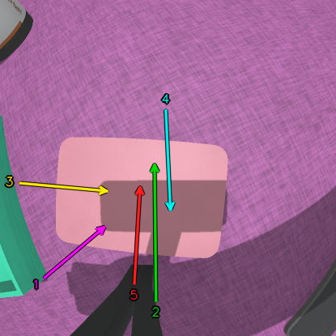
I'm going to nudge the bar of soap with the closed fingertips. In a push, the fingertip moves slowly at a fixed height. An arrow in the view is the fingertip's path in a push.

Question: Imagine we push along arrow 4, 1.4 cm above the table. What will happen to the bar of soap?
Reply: It slides, and turns clockwise by about 30° (seen from above).
